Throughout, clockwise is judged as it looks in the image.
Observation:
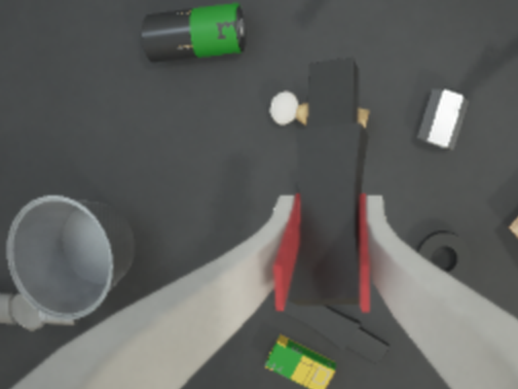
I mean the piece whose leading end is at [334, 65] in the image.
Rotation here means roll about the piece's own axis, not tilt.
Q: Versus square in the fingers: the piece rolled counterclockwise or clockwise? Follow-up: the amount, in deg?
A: Counterclockwise, 14.7°
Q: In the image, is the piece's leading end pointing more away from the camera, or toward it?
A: Away
